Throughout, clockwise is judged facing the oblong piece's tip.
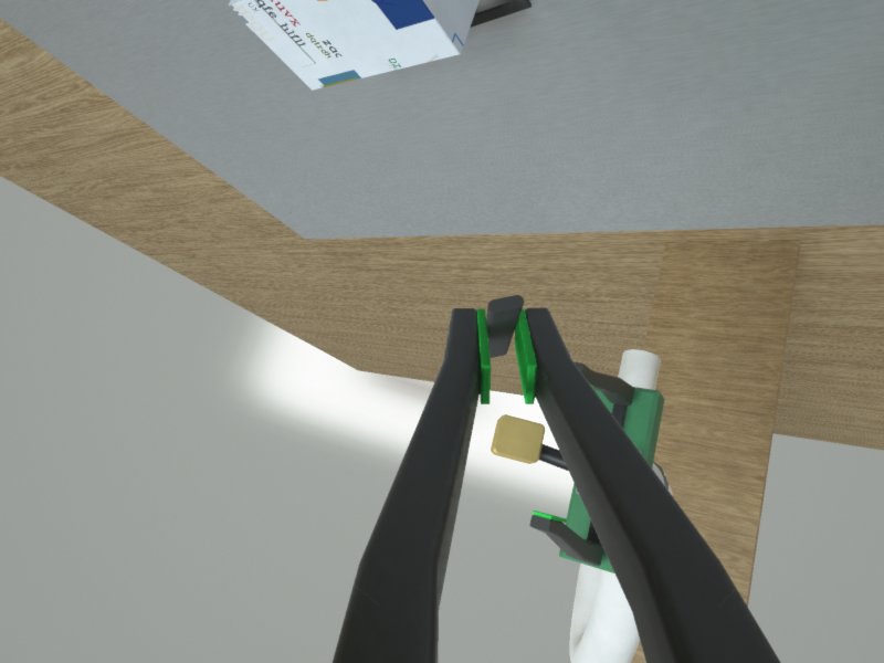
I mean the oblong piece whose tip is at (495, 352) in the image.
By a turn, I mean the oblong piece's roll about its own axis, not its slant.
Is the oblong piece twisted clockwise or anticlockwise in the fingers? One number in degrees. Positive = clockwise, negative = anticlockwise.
11
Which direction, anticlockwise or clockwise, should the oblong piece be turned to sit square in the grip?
anticlockwise
